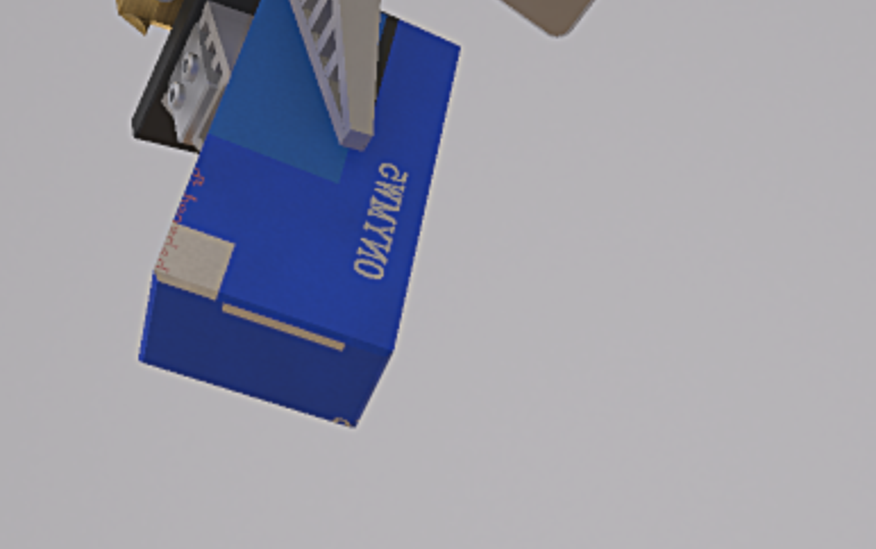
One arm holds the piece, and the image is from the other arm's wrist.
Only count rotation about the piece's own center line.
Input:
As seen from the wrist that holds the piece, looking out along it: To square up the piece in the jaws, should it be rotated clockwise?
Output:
no
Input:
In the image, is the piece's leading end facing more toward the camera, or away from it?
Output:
toward
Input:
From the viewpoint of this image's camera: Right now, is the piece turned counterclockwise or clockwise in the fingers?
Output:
counterclockwise
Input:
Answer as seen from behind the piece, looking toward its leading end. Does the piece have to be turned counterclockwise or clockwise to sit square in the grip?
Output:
counterclockwise
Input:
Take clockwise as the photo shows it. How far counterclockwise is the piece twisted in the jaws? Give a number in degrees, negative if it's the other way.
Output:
10
